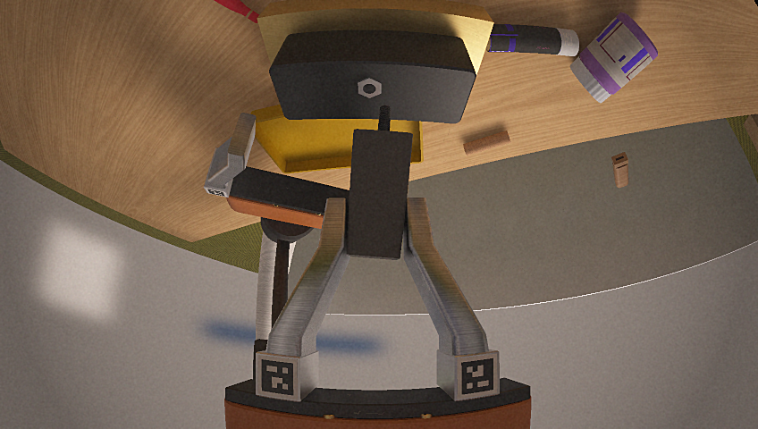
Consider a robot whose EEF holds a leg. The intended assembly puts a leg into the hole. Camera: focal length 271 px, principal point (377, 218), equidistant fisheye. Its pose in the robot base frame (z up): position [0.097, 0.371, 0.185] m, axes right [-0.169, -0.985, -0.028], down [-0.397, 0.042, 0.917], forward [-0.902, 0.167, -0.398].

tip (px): (385, 108)
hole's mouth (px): (369, 88)
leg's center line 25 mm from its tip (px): (382, 151)
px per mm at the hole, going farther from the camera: 1.4
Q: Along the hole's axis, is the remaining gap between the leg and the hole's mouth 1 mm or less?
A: no
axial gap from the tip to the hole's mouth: 16.4 mm
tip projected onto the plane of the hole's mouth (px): (385, 88)
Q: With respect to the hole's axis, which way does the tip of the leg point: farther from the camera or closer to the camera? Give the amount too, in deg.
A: 13 degrees closer
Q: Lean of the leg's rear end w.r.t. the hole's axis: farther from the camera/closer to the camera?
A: farther
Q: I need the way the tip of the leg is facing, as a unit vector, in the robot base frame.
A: [0.21, -0.09, -0.97]
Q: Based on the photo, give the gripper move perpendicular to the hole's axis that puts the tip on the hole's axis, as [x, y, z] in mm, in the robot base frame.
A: [0.9, 9.0, 0.0]
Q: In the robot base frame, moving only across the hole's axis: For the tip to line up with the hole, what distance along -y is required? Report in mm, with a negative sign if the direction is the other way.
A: -9.0
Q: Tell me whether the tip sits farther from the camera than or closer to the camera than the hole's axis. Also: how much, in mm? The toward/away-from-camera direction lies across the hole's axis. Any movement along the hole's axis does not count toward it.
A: 0.9 mm closer
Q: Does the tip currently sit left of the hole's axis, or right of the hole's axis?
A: right
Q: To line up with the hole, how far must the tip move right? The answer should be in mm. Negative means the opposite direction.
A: -8.9
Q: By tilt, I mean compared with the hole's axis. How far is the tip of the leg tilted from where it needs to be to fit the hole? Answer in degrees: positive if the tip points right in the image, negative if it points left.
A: +3°
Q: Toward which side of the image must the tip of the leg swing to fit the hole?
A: Left
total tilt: 13 degrees
